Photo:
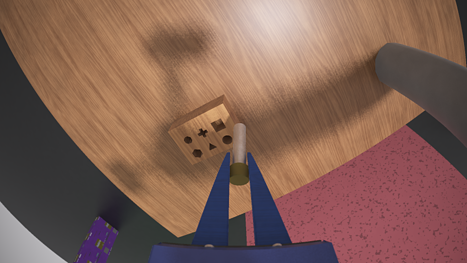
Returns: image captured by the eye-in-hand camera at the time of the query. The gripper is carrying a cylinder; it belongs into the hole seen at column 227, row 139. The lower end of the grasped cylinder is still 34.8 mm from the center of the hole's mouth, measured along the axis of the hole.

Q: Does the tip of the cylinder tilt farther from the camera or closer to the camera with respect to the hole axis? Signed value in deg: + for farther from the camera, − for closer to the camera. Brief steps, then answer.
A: If it were straight, the cylinder would be seen about 27° from end-on
It's seen about 44° from end-on
Its back end leans 44 - 27 = 17° farther from the camera, so its tip points closer to the camera
Final answer: -17
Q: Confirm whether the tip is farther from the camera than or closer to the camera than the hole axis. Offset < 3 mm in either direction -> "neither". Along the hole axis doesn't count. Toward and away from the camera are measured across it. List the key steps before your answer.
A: Tip at [239, 127], hole at [227, 139]
Gap along the axis ≈ 34.8 mm
Pushed straight in, it lands at [238, 114]
Its miss has a component of 25.7 px closer to the camera
Scale that way ≈ 0.72 px/mm
Offset = 25.7 / 0.72 = 35.7 mm
Final answer: Closer
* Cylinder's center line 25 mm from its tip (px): [239, 145]
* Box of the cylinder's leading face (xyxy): [233, 123, 245, 131]
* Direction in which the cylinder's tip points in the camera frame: [0.03, -0.70, 0.71]
